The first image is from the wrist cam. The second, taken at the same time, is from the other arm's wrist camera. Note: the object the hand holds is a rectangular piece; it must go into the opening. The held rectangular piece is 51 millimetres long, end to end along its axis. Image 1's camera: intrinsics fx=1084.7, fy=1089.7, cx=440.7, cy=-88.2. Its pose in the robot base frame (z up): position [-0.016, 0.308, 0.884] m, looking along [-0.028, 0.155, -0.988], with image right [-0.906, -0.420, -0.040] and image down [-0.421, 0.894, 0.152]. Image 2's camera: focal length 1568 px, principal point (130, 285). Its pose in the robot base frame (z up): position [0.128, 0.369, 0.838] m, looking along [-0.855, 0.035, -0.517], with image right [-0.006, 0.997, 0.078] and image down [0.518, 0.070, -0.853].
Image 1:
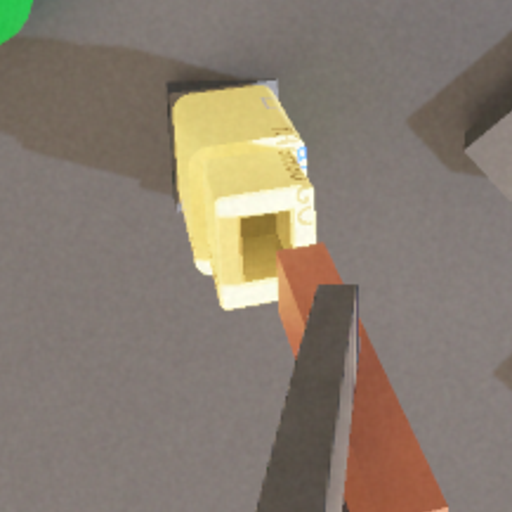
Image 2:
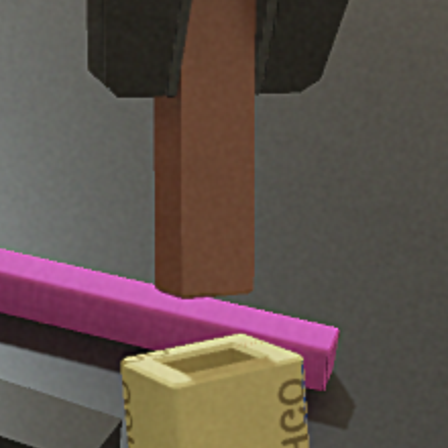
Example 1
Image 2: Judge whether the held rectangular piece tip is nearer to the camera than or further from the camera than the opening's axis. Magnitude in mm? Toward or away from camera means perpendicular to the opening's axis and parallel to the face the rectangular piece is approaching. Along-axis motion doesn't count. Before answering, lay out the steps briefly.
Image 2: tip at (204, 293), opening at (210, 357)
Image 1: tip at (300, 274), opening at (267, 247)
Let g be the gap along the axis, d the offset away from image 2's camera, and s the offset to the right in image 2
s ≈ -0.2 mm
In image 2 it looks 7.3 mm out along the axis: 0.96 g + 0.27 d = 7.3
In image 1 it looks 2.7 mm across the axis (right is positive): 0.71 d - 0.7 s = 2.7
Solving: g = 6.6 mm, d = 3.6 mm
So: further, 3.6 mm

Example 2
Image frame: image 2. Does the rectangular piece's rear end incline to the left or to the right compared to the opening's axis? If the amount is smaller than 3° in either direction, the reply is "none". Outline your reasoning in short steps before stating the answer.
Tip at (204, 293)
30 mm back along its center line: (203, 25)
If it were straight, that would be at (183, 26)
The difference has a component of 20.2 px to the right
At about 9.12 px/mm, that's 20.2 / 9.12 = 2.2 mm
Its rear end leans asin(2.2 / 30) = 4° that way, so its tip points to the left
So: right

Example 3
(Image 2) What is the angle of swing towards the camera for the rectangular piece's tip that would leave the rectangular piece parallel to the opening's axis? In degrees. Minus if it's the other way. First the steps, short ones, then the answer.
If it were straight, the rectangular piece would be seen about 77° from end-on
It's seen about 80° from end-on
Its rear end leans 80 - 77 = 3° further from the camera, so its tip points nearer to the camera
So: -3
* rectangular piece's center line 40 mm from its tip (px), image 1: (384, 481)
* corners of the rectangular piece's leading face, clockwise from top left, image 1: (278, 251), (319, 244), (321, 297), (281, 305)
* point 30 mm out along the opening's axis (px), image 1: (311, 358)
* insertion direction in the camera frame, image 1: [-0.32, -0.13, 0.94]
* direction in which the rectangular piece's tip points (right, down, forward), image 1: [-0.34, -0.22, 0.91]
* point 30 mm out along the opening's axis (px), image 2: (190, 90)
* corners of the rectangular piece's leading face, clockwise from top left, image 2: (160, 292), (223, 286), (248, 293), (183, 299)
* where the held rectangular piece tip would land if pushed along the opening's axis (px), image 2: (208, 349)
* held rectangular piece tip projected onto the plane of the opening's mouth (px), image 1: (291, 254)
